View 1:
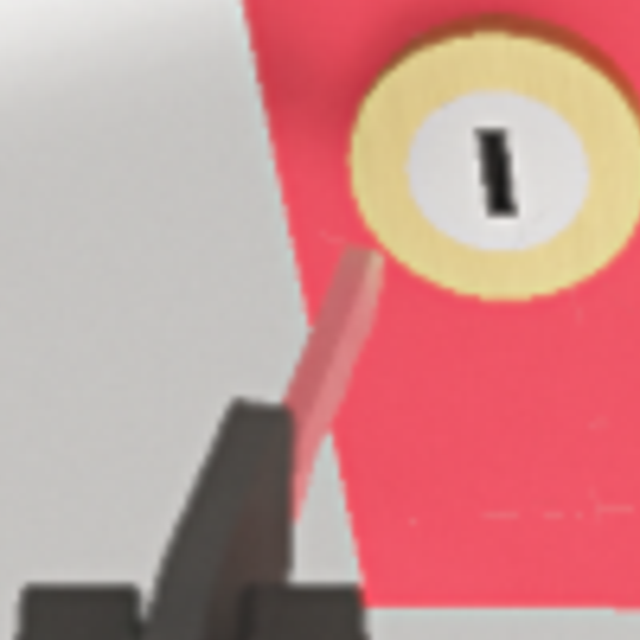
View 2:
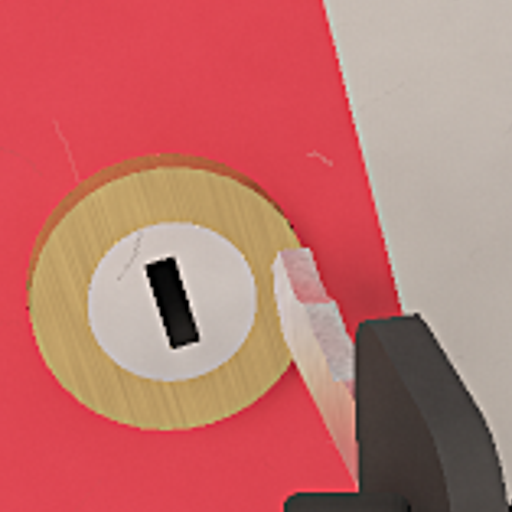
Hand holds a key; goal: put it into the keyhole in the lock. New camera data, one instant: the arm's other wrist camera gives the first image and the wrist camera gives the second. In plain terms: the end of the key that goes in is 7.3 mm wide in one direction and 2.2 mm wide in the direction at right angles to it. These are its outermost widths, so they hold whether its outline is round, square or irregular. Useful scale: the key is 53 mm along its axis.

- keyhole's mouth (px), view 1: (496, 173)
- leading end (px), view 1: (367, 266)
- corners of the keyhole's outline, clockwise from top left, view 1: (474, 129), (507, 126), (518, 216), (486, 217)
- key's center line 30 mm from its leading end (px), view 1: (266, 523)
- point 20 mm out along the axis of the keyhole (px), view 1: (453, 335)
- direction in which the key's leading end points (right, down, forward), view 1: [0.27, -0.70, 0.66]
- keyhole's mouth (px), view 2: (172, 303)
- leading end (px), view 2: (288, 276)
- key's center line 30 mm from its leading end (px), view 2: (385, 463)
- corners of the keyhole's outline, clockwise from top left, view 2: (143, 264), (174, 255), (200, 340), (171, 349)
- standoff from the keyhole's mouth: 0.0074 m
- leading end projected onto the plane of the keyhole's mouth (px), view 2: (271, 239)
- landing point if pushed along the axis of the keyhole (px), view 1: (385, 210)

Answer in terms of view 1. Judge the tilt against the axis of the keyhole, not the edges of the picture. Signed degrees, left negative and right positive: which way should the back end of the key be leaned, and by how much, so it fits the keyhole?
+2°

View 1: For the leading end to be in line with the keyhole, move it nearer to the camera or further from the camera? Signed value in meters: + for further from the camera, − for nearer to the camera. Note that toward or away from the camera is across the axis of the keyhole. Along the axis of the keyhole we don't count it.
-0.0057

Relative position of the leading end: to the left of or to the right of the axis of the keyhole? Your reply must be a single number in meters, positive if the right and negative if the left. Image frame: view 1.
-0.0072

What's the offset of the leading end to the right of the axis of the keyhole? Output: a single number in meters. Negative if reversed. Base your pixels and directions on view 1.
-0.0072

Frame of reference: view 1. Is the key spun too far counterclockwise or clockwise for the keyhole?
Clockwise

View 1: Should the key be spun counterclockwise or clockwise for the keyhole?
Counterclockwise

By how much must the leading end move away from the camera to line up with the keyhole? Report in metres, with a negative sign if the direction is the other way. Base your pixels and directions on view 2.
+0.0020

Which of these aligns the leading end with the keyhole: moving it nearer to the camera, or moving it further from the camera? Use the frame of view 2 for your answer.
further
